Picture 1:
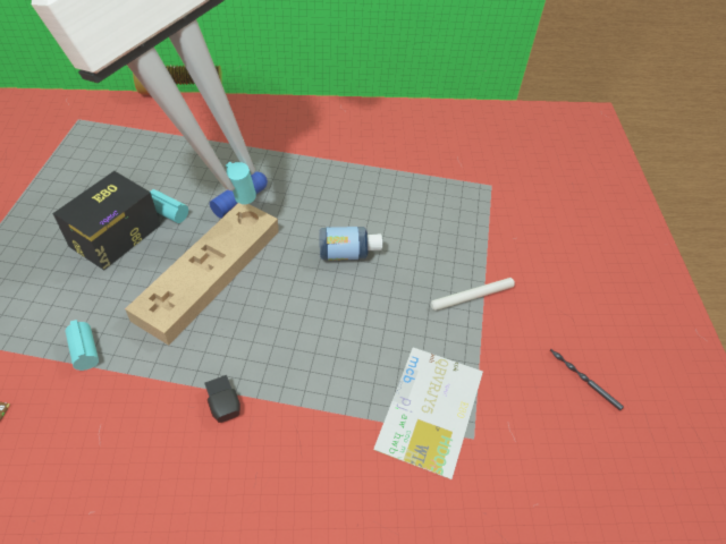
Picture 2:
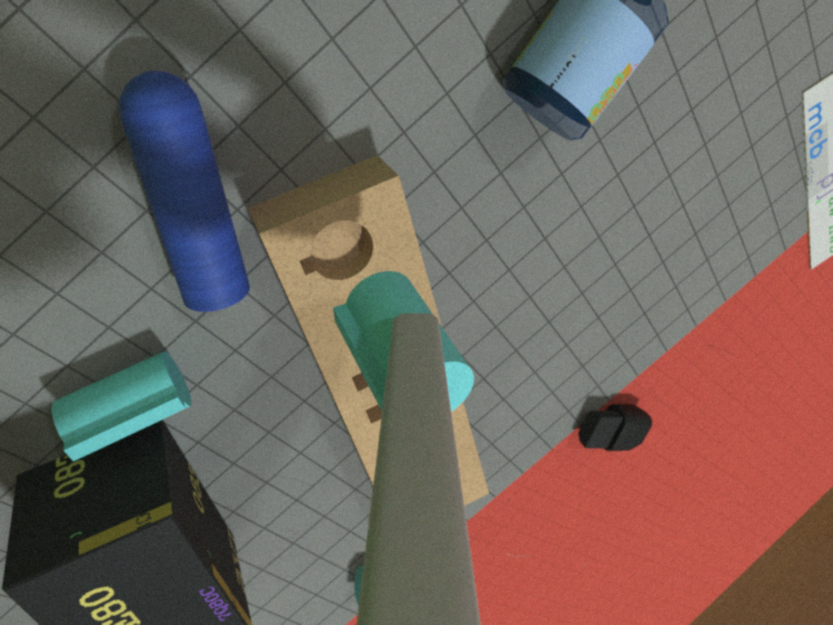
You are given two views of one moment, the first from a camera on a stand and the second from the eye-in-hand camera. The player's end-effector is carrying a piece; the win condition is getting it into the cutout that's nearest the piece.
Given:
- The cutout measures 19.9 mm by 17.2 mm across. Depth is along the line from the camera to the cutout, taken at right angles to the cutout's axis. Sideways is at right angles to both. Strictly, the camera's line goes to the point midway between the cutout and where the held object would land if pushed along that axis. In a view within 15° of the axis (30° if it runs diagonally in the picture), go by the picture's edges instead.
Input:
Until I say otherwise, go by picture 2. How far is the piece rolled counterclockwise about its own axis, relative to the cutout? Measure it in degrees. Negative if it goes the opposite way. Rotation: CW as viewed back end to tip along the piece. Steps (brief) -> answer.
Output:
Across its tip, its midline runs from [339, 312] to [418, 289]
Matched to the cutout, that would run from [340, 318] to [417, 283]
So it's rolled about 11° clockwise
So: -11

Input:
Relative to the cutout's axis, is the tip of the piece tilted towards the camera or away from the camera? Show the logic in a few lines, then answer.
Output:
Tip at [379, 300]
10 mm back along its center line: [396, 328]
If it were straight, that would be at [394, 323]
The difference has a component of 5.5 px away from the camera
At about 3.55 px/mm, that's 5.5 / 3.55 = 1.5 mm
Its back end leans asin(1.5 / 10) = 9° that way, so its tip points towards the camera
So: Towards

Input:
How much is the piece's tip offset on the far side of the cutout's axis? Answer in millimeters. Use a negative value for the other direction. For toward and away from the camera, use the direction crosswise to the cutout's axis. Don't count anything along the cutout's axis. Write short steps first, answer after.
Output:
Picture 2: tip at [379, 300], cutout at [342, 251]
Picture 1: tip at [245, 195], cutout at [247, 218]
Let g be the gap along the axis, d the offset away from picture 2's camera, and s the offset to the right in picture 2
s ≈ 0.7 mm
In picture 2 it looks 14.2 mm out along the axis: 0.51 g + 0.86 d = 14.2
In picture 1 it looks 18.1 mm out along the axis: 0.69 g - 0.62 d - 0.37 s = 18.1
Solving: g = 27.0 mm, d = 0.5 mm
So: 0.5
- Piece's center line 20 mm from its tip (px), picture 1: [240, 179]
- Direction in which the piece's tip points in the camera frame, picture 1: [0.03, 0.51, 0.86]
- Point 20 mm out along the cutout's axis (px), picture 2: [366, 286]
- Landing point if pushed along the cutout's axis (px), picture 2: [345, 250]
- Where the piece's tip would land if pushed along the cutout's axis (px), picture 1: [248, 219]
